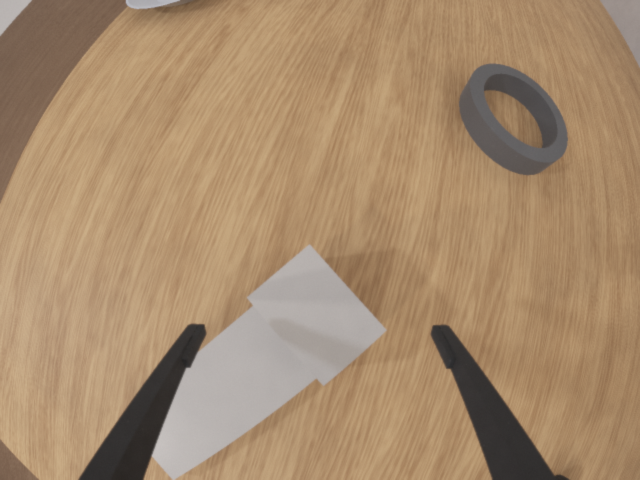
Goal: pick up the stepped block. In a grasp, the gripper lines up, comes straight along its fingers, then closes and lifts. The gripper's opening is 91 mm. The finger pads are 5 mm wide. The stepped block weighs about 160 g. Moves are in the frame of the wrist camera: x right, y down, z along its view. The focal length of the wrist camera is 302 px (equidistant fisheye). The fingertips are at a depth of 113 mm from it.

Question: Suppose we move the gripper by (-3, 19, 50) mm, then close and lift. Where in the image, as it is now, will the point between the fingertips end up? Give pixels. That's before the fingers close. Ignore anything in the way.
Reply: (313, 339)

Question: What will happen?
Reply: A finger hits the stepped block on the way in.

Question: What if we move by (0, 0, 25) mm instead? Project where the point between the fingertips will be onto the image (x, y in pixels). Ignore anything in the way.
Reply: (318, 317)

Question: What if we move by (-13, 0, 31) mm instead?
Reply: (291, 313)
